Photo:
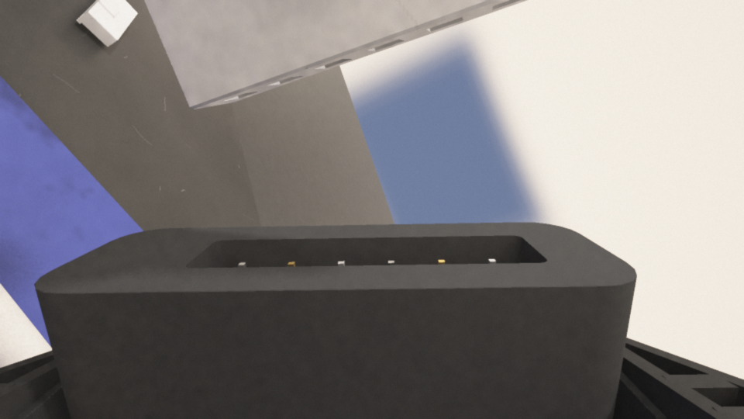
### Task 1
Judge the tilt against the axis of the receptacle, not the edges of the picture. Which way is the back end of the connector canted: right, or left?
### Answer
It's canted left.
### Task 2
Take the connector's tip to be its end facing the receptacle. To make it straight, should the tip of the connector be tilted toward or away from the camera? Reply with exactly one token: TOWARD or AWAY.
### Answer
TOWARD
